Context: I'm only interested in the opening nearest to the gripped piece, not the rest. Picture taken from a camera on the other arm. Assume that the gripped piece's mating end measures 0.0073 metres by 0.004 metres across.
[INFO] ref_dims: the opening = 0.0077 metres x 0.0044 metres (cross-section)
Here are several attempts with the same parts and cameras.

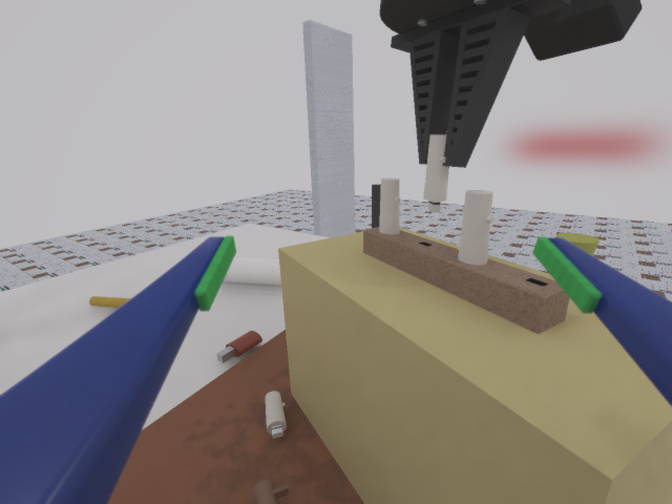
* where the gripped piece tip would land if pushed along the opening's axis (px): [431, 242]

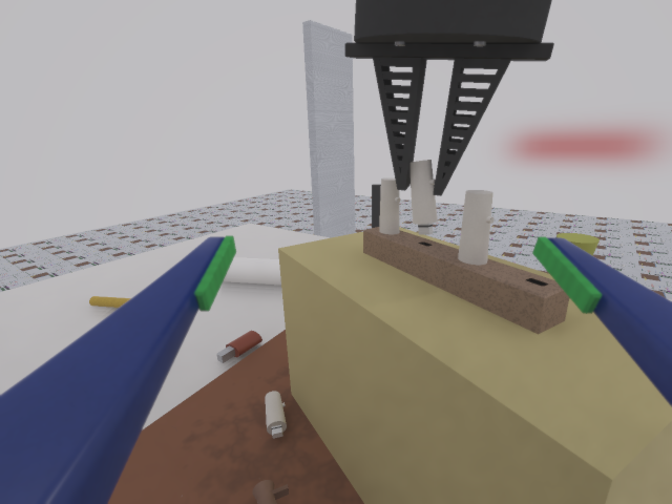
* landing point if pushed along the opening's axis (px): [425, 243]

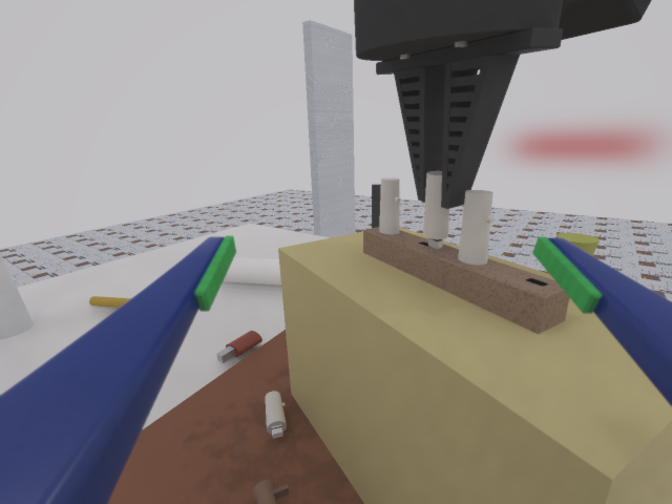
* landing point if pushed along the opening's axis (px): [435, 247]

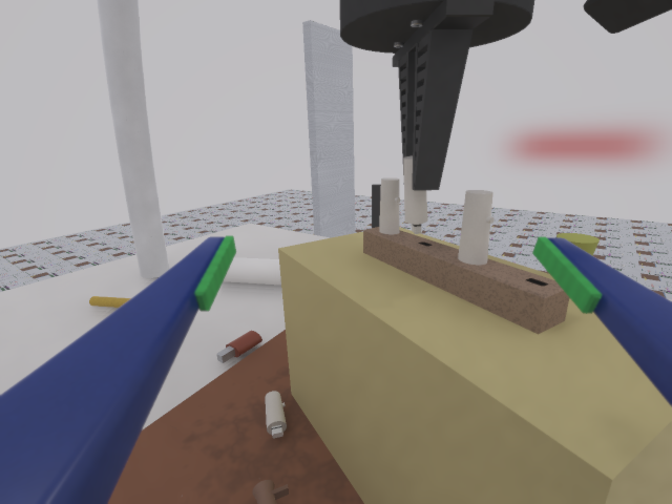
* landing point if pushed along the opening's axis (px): [415, 246]

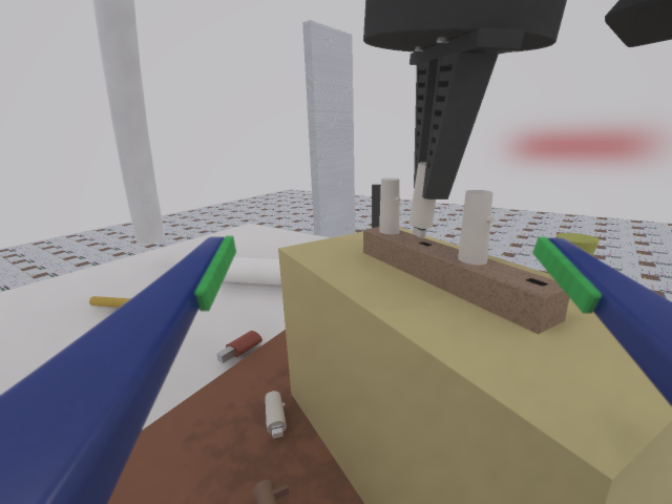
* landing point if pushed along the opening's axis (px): [418, 242]
